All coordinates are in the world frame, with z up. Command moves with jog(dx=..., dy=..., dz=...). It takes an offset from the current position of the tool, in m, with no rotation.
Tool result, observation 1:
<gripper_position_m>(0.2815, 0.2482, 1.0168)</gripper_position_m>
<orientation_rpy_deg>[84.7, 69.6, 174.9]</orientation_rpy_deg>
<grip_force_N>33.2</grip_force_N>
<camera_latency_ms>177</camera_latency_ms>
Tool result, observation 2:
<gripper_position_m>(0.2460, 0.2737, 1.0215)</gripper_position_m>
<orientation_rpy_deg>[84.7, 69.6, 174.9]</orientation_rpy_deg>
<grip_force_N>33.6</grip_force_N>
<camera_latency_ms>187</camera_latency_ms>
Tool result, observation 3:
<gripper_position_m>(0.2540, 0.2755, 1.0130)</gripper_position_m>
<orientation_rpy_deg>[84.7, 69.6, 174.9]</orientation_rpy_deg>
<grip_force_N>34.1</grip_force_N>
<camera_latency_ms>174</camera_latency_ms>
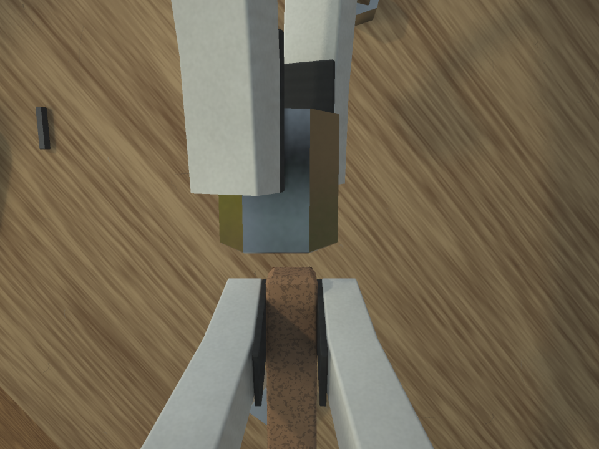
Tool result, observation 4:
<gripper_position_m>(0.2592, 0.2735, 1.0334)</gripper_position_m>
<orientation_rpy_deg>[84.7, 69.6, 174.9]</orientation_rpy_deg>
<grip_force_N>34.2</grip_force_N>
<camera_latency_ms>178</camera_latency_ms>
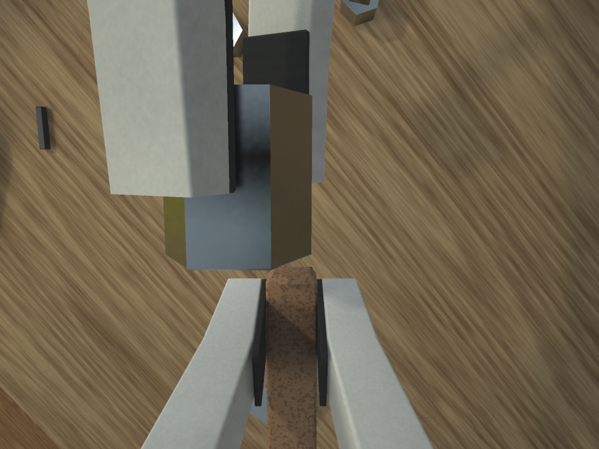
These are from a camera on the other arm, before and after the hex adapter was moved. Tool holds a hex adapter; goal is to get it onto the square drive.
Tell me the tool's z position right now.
1.0334 m
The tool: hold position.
jog(dx=0.0000, dy=0.0000, dz=0.0000)
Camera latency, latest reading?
178 ms
